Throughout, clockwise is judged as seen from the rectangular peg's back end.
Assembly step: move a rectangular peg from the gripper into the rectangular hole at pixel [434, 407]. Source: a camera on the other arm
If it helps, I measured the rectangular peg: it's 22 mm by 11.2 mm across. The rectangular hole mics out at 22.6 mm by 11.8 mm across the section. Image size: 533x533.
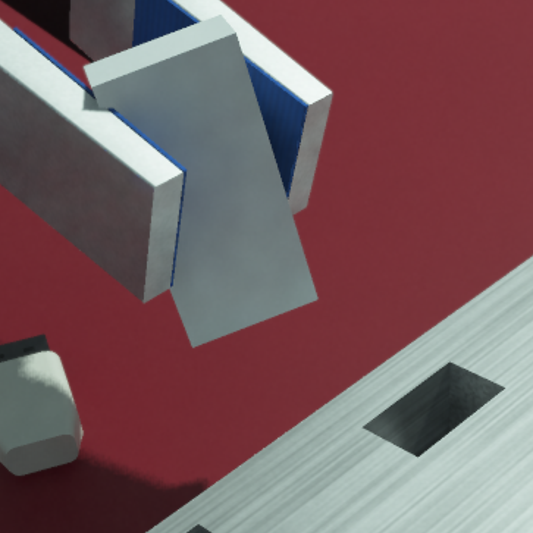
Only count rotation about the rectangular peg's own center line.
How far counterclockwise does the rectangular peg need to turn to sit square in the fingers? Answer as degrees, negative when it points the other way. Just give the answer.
31

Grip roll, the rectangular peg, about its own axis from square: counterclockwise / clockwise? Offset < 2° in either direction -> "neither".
Clockwise
